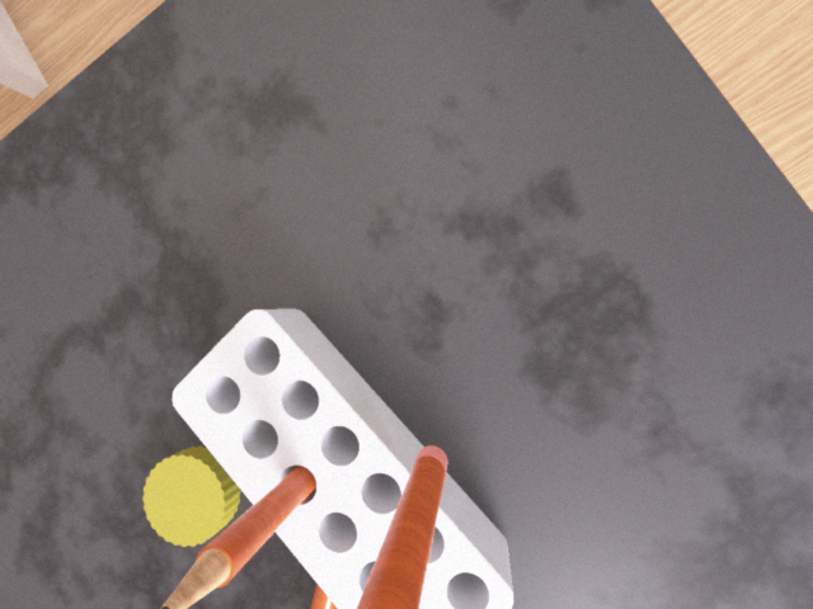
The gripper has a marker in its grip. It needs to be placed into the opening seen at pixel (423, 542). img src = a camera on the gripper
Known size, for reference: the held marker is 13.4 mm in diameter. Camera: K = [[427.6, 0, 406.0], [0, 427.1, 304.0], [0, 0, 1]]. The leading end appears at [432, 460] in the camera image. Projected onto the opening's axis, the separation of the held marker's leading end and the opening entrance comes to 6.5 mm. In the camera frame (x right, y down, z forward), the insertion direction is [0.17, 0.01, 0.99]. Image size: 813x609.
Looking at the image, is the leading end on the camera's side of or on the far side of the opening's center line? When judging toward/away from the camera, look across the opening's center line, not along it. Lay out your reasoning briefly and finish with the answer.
Leading end at [432, 460], opening at [423, 542]
Gap along the axis ≈ 6.5 mm
Pushed straight in, it lands at [433, 455]
Its miss has a component of 86.2 px towards the camera
Scale that way ≈ 2.21 px/mm
Offset = 86.2 / 2.21 = 39.0 mm
So: Camera's side

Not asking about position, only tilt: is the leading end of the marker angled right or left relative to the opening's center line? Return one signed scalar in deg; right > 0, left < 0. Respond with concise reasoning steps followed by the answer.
Leading end at [432, 460]
50 mm back along its center line: [414, 519]
If it were straight, that would be at [414, 516]
The difference has a component of 1.1 px right
At about 3.22 px/mm, that's 1.1 / 3.22 = 0.3 mm
Its rear end leans asin(0.3 / 50) = 0° that way
So: 0

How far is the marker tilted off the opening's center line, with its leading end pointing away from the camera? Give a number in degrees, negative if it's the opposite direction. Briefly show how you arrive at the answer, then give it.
If it were straight, the marker would be seen about 21° from end-on
It's seen about 22° from end-on
Its rear end leans 22 - 21 = 1° away from the camera, so its leading end points towards the camera
So: -1
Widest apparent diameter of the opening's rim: 44 px
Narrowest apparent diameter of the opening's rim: 40 px
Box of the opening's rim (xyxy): [402, 521, 444, 564]
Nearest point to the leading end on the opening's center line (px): [421, 550]
